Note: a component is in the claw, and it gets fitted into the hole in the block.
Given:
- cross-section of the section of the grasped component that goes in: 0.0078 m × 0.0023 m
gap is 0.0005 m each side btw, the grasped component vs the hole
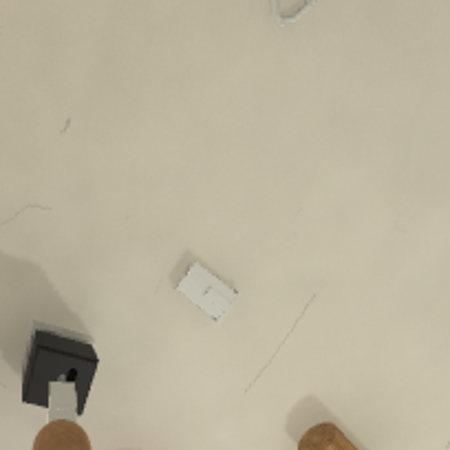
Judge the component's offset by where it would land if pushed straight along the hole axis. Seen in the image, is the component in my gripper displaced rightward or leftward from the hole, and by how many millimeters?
Leftward, 3.7 mm

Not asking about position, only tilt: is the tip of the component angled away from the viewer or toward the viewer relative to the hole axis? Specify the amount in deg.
Away, 2 degrees

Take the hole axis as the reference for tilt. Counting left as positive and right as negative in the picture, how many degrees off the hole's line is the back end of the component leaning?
3°

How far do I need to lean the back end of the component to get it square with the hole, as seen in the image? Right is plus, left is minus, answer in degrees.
3°

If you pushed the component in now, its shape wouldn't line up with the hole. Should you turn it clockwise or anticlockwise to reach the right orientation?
Turn it clockwise.

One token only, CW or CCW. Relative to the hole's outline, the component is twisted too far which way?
CCW

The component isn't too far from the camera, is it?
No, it isn't.

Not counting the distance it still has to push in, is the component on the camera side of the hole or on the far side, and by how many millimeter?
On the camera side, 5.2 mm.
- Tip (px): [61, 384]
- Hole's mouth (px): [70, 379]
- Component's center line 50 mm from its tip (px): [61, 440]

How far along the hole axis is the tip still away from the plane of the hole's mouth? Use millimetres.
Can't tell exactly at this size: probably 3 to 25 mm. A closer look would help.
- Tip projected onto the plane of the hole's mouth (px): [58, 369]
